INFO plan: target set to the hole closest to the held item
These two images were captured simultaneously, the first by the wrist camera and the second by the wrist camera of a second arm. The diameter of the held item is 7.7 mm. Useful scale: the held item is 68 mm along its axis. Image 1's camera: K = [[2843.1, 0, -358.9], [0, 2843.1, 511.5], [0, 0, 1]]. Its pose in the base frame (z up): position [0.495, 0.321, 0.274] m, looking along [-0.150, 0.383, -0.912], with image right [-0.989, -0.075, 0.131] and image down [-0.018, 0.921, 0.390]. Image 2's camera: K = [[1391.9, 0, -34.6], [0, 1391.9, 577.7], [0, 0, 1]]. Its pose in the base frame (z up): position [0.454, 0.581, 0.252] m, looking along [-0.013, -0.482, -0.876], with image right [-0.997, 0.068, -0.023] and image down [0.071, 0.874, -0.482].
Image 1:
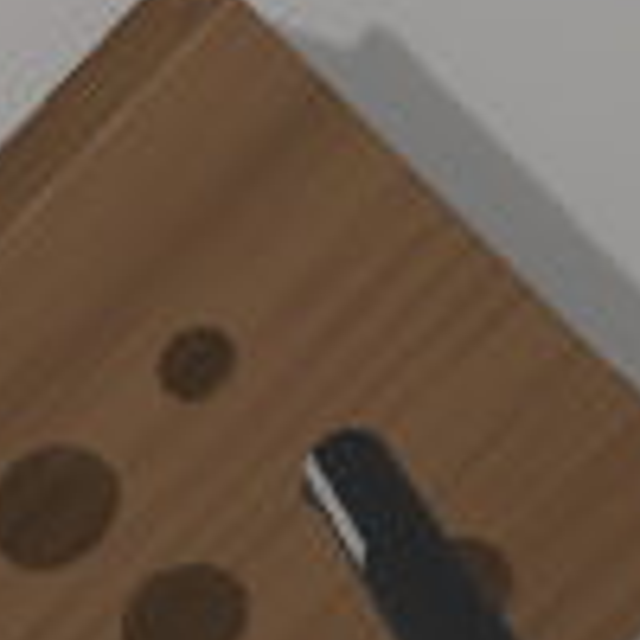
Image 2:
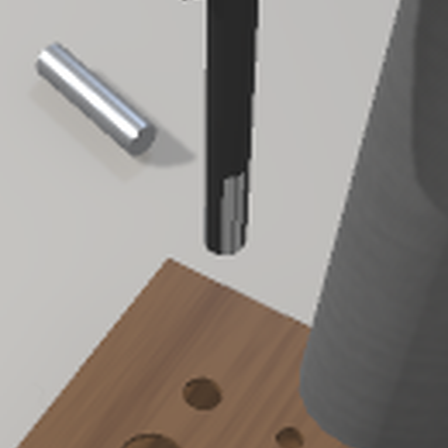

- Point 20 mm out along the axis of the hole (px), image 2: (215, 332)
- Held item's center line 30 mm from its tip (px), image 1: (441, 618)
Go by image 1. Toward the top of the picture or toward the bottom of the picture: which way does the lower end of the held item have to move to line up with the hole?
Down
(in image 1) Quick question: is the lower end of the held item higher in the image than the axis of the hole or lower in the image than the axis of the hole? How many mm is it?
Higher, 5.2 mm
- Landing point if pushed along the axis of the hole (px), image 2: (198, 374)
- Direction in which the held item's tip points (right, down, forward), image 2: [0.14, 0.46, 0.88]
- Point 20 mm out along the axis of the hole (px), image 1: (264, 438)
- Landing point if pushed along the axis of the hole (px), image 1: (203, 316)
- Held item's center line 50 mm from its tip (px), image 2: (232, 19)
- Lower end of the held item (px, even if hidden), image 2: (225, 240)
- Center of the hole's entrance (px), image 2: (202, 393)
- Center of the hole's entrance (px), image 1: (198, 365)
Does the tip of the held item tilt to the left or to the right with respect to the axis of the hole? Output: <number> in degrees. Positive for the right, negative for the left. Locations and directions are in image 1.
7
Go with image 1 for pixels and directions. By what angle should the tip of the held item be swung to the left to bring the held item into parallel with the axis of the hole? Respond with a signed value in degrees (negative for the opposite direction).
7
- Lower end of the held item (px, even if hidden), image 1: (348, 468)
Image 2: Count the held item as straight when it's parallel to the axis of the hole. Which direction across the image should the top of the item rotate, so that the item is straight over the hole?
Right
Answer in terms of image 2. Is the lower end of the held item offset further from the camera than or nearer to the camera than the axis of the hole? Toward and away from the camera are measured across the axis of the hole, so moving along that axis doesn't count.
Further
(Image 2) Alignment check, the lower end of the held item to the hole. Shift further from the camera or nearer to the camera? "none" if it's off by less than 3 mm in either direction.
Nearer
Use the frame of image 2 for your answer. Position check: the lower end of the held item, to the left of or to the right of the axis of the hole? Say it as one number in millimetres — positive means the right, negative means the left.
-1.8
